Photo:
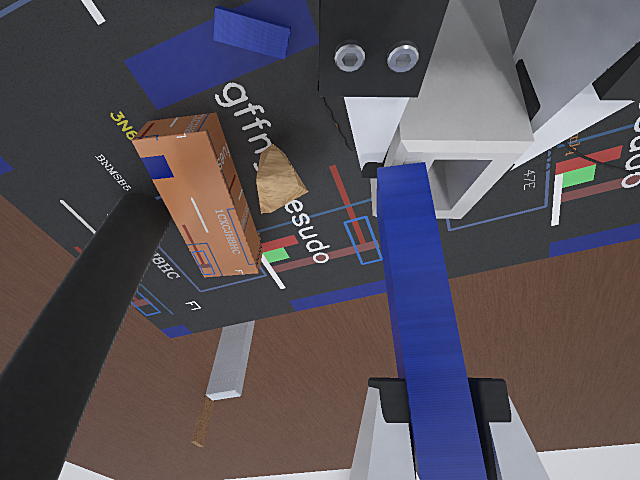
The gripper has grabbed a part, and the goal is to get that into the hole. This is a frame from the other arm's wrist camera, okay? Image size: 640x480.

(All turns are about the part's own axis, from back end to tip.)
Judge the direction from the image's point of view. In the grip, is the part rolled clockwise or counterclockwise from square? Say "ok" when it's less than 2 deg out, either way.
counterclockwise

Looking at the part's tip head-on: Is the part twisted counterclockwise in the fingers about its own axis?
no

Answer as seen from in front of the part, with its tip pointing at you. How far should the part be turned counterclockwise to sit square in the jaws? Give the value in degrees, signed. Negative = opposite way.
+9

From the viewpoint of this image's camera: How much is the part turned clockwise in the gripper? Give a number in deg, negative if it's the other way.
-9
